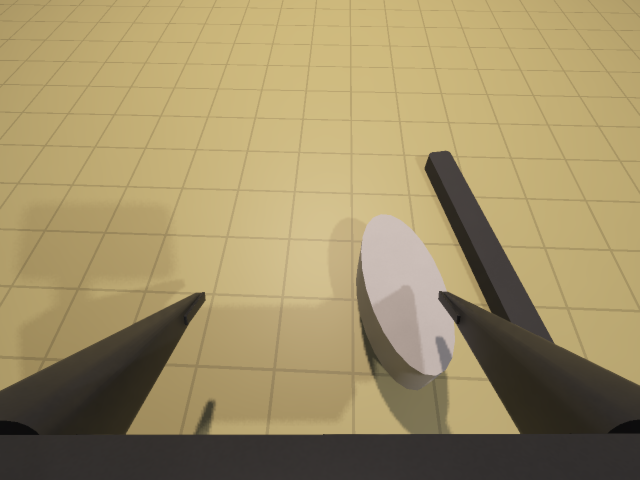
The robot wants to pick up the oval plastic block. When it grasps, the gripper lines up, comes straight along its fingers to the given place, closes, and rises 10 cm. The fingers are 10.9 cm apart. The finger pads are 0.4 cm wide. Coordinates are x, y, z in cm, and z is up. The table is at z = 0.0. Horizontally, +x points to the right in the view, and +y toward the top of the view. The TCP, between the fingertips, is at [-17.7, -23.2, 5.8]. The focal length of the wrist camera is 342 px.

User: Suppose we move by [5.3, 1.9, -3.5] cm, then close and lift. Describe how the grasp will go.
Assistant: It's held firmly, and lifts cleanly.

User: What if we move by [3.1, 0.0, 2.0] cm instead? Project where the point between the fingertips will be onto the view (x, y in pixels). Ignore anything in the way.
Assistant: [395, 275]

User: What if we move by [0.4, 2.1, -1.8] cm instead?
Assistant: [329, 273]
